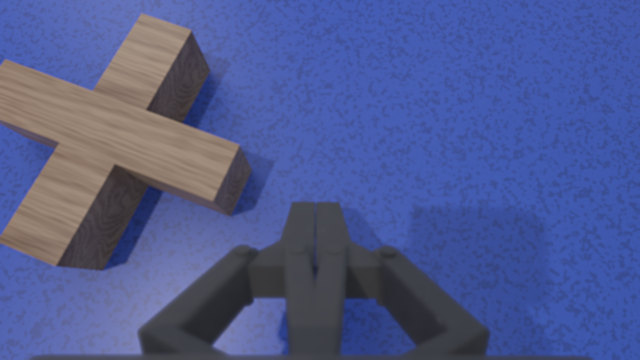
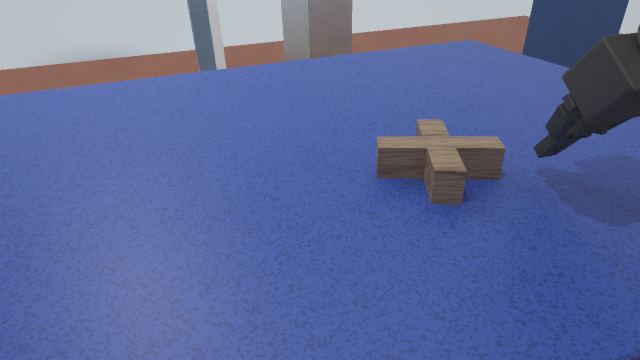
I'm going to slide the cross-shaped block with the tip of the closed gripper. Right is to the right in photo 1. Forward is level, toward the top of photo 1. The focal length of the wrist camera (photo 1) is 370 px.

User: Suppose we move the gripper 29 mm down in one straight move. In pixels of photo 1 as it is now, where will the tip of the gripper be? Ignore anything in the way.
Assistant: [315, 227]

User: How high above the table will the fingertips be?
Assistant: -7 mm

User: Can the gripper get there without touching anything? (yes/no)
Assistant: no

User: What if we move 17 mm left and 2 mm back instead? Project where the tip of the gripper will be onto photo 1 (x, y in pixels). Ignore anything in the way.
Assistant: [271, 219]

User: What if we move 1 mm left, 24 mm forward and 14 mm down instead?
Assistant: [314, 166]

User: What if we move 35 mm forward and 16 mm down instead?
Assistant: [316, 144]

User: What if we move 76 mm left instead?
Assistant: [117, 214]

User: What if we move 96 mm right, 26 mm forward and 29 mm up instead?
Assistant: [606, 122]

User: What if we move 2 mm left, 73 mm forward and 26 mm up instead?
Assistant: [311, 8]
